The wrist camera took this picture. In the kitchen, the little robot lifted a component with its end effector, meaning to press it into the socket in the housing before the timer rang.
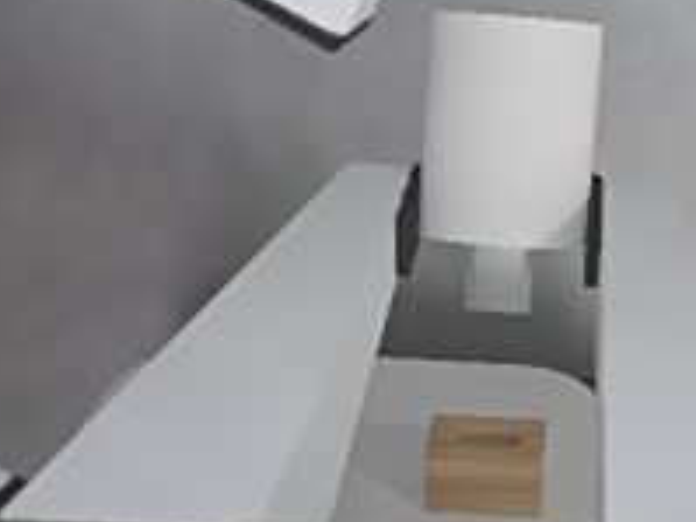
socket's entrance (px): (487, 437)
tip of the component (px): (496, 310)
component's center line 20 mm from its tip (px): (509, 130)
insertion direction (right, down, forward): [-0.07, 0.89, 0.45]
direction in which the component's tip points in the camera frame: [-0.08, 0.99, 0.15]
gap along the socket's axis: 16.3 mm
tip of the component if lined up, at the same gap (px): (490, 316)
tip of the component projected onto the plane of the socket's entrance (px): (493, 430)
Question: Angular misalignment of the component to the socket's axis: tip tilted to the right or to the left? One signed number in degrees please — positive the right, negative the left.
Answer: -2
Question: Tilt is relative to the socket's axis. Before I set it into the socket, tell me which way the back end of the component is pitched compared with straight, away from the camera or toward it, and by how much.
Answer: Away from the camera by 18°
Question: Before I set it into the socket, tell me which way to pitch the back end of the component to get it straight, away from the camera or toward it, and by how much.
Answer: Toward the camera by 18°
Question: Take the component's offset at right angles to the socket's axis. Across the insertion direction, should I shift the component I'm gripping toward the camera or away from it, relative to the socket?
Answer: I should shift it toward the camera.
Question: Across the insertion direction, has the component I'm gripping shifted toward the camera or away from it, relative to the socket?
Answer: It has shifted away from the camera.
